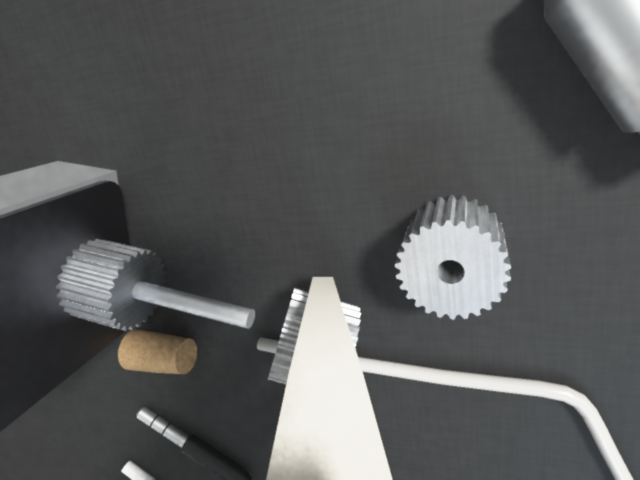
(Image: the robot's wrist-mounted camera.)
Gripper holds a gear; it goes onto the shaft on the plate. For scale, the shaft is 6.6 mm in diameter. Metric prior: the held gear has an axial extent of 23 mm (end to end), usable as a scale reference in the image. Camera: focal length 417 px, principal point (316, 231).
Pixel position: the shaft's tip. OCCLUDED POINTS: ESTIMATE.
(250, 318)
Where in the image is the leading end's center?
(281, 332)
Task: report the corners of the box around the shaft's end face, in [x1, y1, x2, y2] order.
[246, 309, 255, 328]
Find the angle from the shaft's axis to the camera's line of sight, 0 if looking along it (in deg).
68°
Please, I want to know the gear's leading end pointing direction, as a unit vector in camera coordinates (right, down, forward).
[-0.96, -0.28, -0.01]
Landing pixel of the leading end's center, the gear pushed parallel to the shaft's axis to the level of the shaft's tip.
(248, 323)
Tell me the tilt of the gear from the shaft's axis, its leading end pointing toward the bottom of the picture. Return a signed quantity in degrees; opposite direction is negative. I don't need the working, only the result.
-2
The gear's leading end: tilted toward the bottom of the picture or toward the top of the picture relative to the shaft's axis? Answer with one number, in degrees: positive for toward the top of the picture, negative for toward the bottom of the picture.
+2
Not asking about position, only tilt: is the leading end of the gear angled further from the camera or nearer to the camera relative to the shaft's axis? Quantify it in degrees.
nearer, 17°
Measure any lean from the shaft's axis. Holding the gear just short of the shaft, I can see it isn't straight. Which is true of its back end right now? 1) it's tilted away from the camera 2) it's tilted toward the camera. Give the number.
1
